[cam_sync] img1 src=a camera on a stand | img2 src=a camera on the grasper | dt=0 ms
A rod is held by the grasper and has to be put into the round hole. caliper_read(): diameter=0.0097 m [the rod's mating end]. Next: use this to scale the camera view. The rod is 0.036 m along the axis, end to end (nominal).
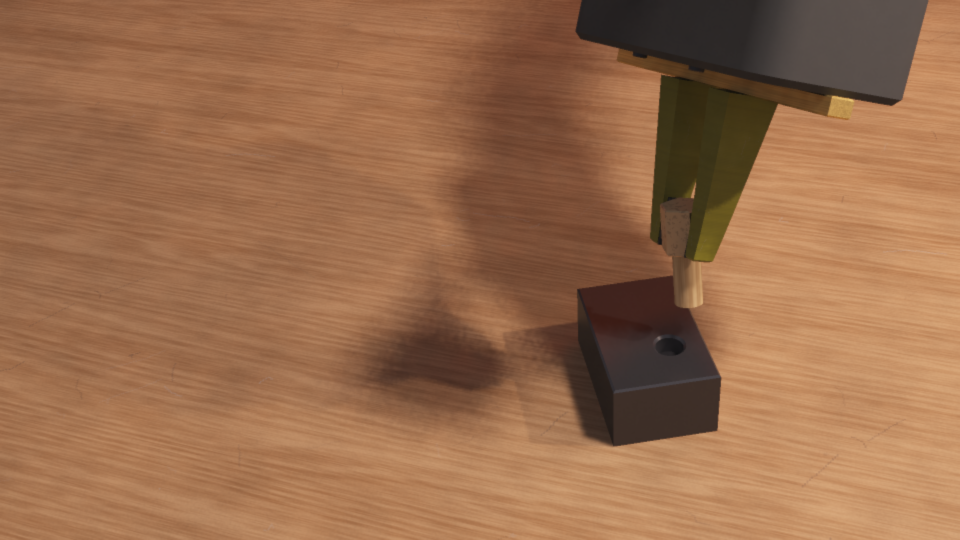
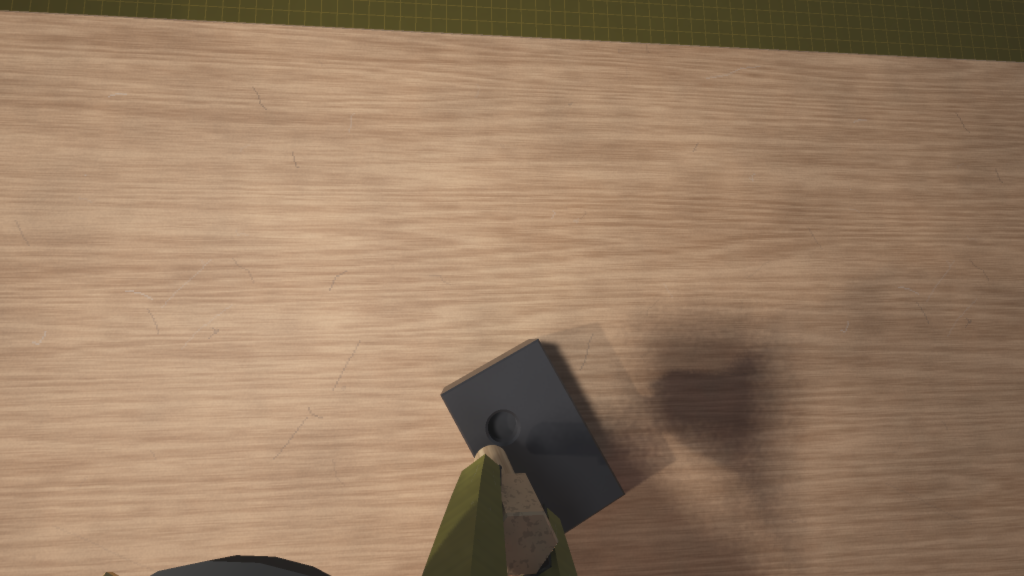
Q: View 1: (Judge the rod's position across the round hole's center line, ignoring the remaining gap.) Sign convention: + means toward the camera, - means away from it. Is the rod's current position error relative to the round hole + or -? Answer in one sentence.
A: The error is -.

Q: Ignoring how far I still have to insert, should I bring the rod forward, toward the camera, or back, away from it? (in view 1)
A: I should bring it forward.

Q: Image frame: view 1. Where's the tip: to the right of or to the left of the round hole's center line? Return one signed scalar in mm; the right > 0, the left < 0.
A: 6

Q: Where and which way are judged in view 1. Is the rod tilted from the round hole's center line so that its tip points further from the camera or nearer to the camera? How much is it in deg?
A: 16° nearer

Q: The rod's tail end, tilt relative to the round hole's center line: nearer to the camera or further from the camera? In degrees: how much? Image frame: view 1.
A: 16° further
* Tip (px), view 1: x=688, y=302
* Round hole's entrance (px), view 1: x=669, y=345
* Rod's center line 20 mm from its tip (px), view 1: x=686, y=248
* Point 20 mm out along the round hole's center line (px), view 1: x=671, y=300
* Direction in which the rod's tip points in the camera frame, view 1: [0.11, 0.93, 0.35]
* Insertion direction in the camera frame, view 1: [0.06, 0.80, 0.60]
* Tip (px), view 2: x=490, y=460
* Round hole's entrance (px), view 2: x=503, y=427
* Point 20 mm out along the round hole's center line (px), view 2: x=508, y=440
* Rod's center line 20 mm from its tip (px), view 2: x=505, y=501
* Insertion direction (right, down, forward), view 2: [-0.10, 0.12, 0.99]
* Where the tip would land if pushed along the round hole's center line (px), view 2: x=488, y=448
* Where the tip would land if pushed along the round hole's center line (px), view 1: x=687, y=336

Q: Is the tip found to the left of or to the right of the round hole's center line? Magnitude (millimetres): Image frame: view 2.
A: 5 mm left

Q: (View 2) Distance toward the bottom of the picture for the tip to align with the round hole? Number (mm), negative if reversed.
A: -7

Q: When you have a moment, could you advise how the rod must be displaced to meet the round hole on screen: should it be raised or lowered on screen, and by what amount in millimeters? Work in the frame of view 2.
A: Raised, 7 mm
